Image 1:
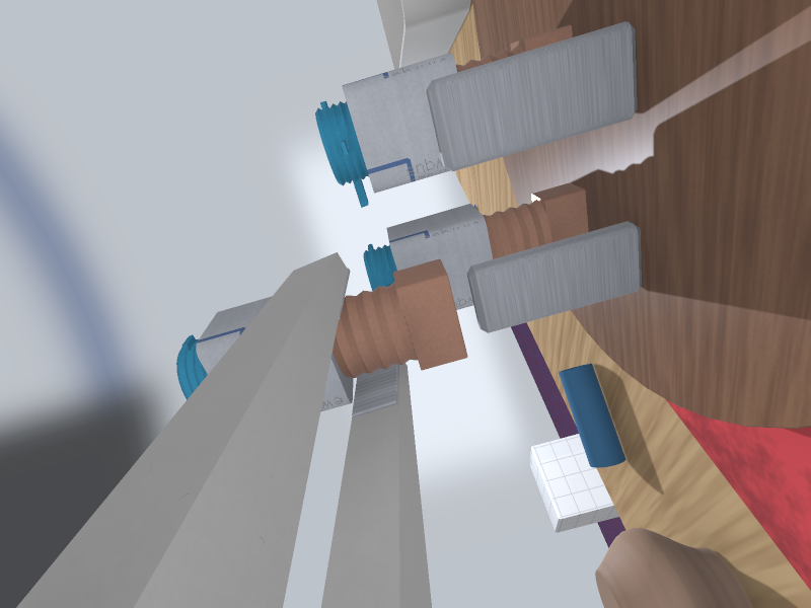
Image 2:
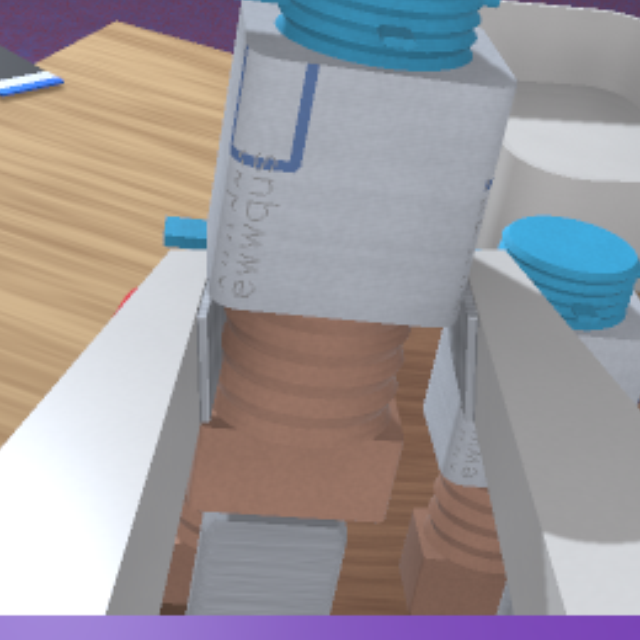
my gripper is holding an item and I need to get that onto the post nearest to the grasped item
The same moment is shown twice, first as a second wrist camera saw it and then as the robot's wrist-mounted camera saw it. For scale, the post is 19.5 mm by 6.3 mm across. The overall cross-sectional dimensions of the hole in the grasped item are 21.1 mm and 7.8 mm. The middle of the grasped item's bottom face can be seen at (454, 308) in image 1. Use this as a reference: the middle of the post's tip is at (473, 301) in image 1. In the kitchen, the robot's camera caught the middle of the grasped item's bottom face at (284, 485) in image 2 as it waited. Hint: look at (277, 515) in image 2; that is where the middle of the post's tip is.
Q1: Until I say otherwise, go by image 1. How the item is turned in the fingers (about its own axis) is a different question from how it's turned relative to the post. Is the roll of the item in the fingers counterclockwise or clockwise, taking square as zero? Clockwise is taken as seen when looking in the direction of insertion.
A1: counterclockwise

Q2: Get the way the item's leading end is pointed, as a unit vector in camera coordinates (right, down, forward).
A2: [0.96, -0.27, -0.04]

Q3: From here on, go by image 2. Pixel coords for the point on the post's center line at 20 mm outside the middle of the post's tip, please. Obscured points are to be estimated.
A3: (302, 392)

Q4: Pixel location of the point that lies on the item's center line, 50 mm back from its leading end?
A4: (353, 142)

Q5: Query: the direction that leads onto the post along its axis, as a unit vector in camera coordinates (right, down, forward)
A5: [-0.18, 0.91, 0.37]

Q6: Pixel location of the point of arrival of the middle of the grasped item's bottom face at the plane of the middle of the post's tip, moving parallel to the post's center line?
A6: (277, 518)

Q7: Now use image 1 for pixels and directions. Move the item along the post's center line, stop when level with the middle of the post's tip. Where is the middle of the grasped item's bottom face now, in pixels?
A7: (474, 302)
